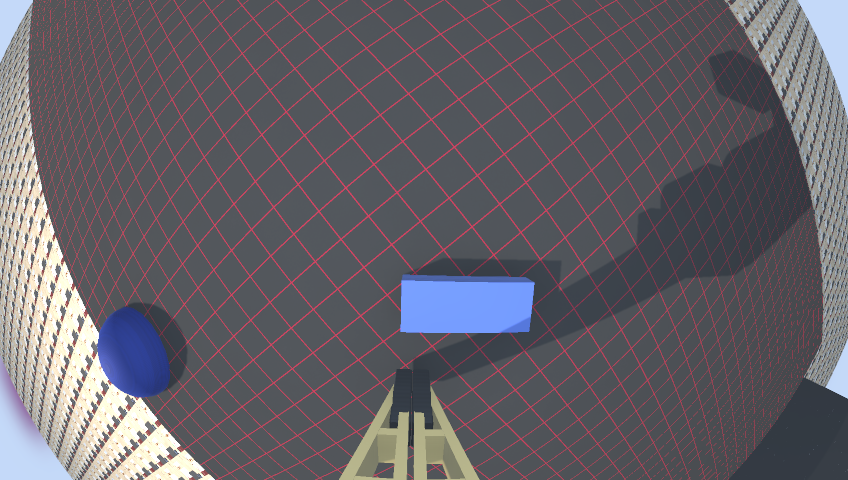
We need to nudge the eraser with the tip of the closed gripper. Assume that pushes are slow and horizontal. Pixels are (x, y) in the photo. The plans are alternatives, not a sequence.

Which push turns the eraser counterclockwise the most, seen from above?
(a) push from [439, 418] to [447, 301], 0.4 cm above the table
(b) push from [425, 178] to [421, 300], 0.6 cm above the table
(b)

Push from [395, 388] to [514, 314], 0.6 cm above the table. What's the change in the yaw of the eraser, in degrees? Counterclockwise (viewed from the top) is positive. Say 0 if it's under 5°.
20

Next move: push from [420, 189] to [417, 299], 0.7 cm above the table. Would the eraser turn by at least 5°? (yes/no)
yes
